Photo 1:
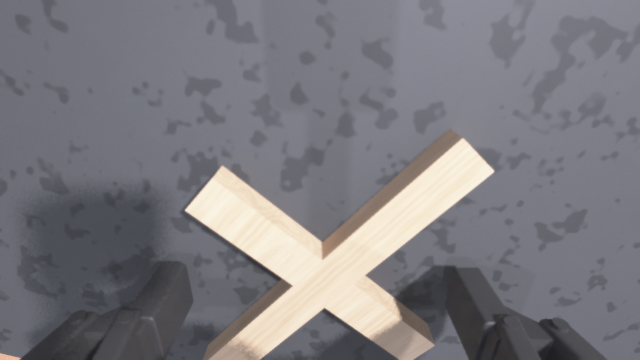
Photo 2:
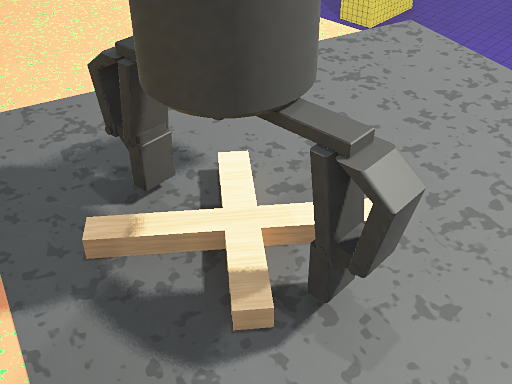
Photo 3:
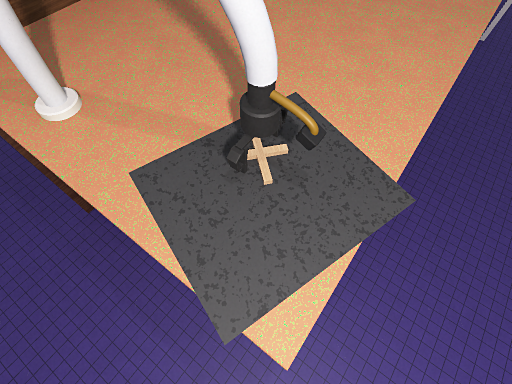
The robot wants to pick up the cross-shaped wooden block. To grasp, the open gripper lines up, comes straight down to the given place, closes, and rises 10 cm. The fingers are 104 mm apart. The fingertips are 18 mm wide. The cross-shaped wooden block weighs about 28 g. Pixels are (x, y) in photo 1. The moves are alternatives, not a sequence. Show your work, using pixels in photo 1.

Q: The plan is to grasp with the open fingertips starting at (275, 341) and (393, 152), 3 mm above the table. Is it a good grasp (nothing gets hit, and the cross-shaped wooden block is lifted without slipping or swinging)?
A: Way in: a finger hits the cross-shaped wooden block at (252, 350).
Answer: No

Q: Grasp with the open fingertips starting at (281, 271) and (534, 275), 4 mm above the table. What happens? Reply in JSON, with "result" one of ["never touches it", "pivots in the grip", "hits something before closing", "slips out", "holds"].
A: Way in: a finger hits the cross-shaped wooden block at (276, 304).
Answer: {"result": "hits something before closing"}
